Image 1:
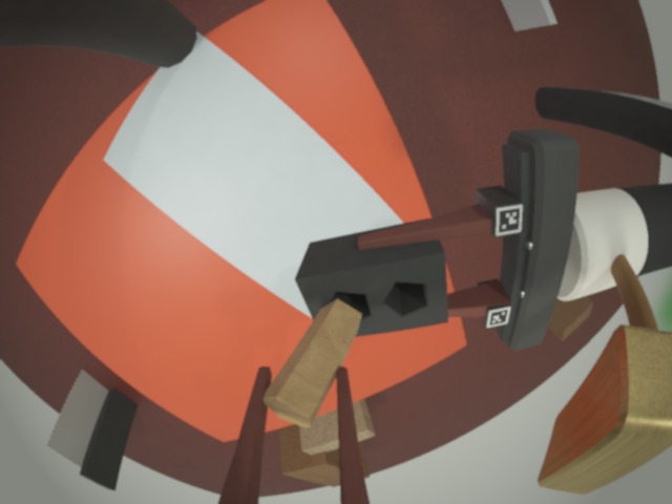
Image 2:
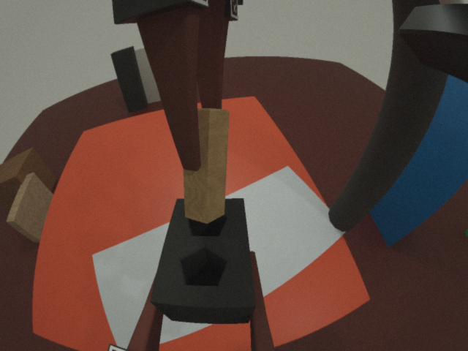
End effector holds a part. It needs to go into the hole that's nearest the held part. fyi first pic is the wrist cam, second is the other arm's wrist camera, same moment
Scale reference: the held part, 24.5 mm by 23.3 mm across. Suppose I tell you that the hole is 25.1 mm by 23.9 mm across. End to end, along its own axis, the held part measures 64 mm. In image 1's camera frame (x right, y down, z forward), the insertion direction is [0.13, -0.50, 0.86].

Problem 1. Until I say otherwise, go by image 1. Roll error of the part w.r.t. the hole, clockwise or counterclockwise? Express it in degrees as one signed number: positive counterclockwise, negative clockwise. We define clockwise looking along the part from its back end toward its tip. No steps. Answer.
-22
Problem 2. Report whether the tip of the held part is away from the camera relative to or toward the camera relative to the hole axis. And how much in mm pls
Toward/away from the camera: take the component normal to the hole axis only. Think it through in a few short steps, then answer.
Image 1: tip at (342, 315), hole at (349, 308)
Image 2: tip at (204, 214), hole at (206, 222)
Let g be the gap along the axis, d the offset away from image 1's camera, and s the offset to the right in image 1
s ≈ -3.1 mm
In image 1 it looks 4.2 mm out along the axis: 0.68 g + 0.73 d + 0.01 s = 4.2
In image 2 it looks -1.0 mm across the axis (right is positive): -0.87 d - 0.49 s = -1.0
Solving: g = 3.1 mm, d = 2.9 mm
Answer: 2.9 mm away
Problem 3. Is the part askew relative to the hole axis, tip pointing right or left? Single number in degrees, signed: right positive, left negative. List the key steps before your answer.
Tip at (342, 315)
50 mm back along its center line: (301, 388)
If it were straight, that would be at (331, 394)
The difference has a component of 30.5 px left
At about 2.32 px/mm, that's 30.5 / 2.32 = 13.1 mm
Its back end leans asin(13.1 / 50) = 15° that way, so its tip points right
Answer: 15
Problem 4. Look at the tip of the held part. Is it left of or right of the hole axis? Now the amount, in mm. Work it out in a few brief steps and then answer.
Tip at (342, 315), hole at (349, 308)
Gap along the axis ≈ 3.1 mm
Pushed straight in, it lands at (343, 311)
Its miss has a component of 5.6 px left
Scale that way ≈ 1.79 px/mm
Offset = 5.6 / 1.79 = 3.1 mm
Answer: 3.1 mm left
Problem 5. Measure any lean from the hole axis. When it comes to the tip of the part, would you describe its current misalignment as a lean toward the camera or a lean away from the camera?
Toward
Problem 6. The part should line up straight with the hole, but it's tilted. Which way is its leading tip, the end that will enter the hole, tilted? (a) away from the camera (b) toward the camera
b
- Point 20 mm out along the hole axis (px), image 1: (346, 335)
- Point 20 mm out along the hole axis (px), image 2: (203, 198)
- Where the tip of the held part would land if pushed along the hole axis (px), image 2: (204, 217)
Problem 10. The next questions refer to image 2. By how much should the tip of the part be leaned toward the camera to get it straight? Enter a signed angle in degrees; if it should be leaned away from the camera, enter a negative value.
-14°
